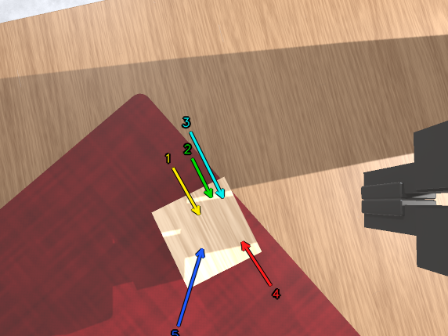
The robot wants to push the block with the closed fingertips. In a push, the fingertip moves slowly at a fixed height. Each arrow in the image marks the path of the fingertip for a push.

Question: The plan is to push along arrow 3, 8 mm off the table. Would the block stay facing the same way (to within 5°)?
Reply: No
